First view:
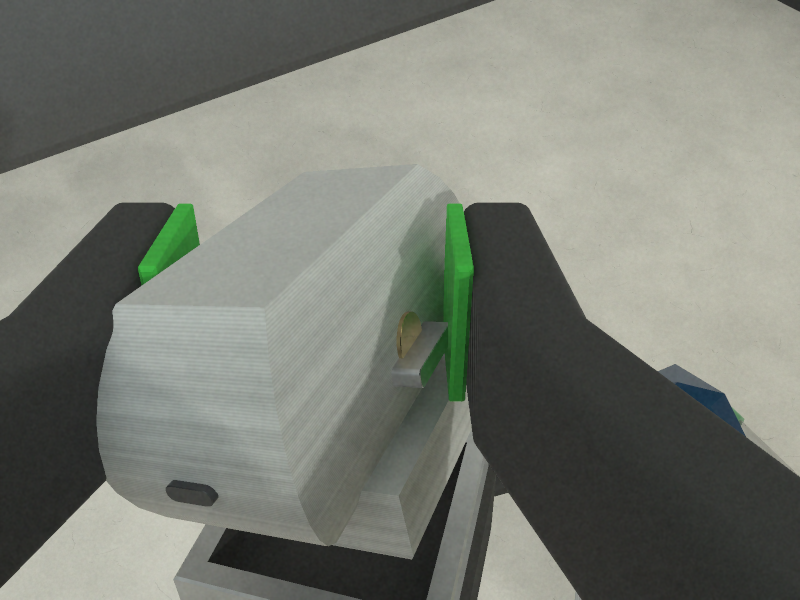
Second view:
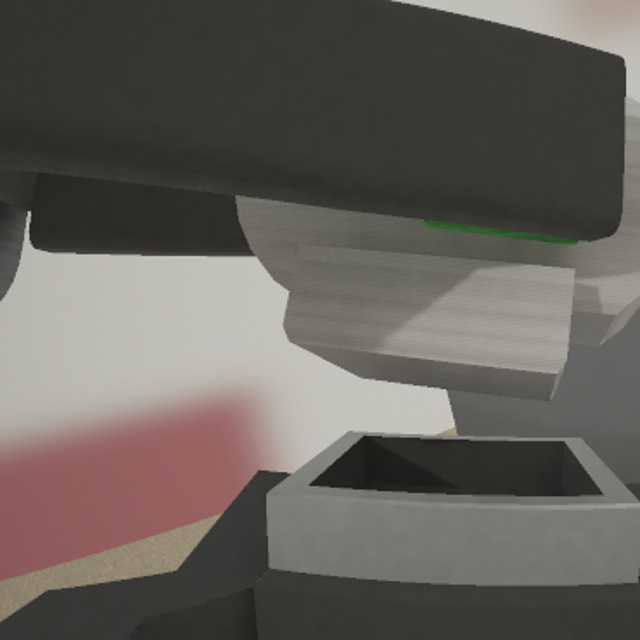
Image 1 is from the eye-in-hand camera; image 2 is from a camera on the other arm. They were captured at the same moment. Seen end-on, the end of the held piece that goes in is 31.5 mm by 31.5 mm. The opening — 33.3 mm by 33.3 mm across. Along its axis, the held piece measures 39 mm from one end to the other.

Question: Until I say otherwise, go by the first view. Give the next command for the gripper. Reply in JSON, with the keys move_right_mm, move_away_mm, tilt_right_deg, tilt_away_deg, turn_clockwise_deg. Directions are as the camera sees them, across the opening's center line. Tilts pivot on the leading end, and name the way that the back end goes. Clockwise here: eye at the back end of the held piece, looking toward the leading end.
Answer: {"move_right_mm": -1.6, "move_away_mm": 3.9, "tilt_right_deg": 9, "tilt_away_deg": -10, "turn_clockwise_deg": -6}
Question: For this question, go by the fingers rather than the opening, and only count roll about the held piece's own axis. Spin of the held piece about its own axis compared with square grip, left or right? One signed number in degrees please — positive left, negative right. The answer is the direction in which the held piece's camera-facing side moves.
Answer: 22
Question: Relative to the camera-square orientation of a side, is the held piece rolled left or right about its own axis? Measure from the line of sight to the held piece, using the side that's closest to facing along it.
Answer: Left
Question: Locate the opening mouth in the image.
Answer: [347, 497]
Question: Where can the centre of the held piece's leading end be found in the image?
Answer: [355, 465]
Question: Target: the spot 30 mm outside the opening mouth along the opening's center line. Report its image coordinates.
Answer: [335, 356]
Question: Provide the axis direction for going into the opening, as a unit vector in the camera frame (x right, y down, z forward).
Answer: [0.02, 0.81, 0.58]
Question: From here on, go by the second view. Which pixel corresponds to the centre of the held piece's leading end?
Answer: [438, 377]
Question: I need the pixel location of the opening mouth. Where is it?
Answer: [460, 461]
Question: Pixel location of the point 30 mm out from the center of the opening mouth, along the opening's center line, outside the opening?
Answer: [465, 243]
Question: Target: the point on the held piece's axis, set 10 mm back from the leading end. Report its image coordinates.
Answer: [448, 303]
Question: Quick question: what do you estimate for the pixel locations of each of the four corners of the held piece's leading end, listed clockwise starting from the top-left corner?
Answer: [288, 341], [557, 373], [549, 401], [361, 378]
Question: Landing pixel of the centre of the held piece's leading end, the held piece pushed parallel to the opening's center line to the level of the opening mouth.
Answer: [436, 465]
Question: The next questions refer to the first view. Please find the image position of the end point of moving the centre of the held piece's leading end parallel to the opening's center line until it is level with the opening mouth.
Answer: [359, 515]
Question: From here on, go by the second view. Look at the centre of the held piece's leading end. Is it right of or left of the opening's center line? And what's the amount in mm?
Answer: 3.2 mm left
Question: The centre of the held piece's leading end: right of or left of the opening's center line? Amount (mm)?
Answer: 3.2 mm left
